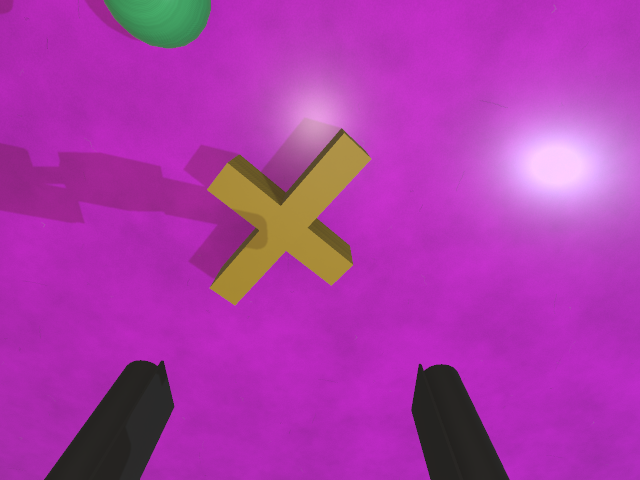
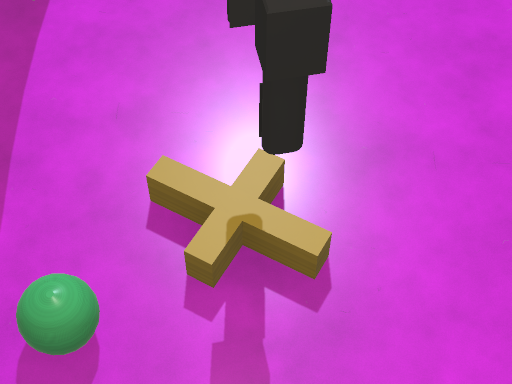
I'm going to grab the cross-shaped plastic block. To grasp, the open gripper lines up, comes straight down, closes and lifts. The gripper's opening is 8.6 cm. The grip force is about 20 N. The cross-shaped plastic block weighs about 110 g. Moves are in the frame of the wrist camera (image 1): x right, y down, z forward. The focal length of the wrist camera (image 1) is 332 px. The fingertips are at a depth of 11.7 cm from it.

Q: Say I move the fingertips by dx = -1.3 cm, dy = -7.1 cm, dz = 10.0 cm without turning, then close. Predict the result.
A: It's held firmly, and lifts cleanly.

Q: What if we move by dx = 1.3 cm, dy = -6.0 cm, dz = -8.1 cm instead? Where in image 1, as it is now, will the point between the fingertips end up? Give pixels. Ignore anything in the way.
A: (347, 152)

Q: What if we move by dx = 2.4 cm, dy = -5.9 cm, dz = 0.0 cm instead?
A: (359, 218)

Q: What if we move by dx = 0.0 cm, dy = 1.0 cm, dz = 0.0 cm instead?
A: (291, 415)
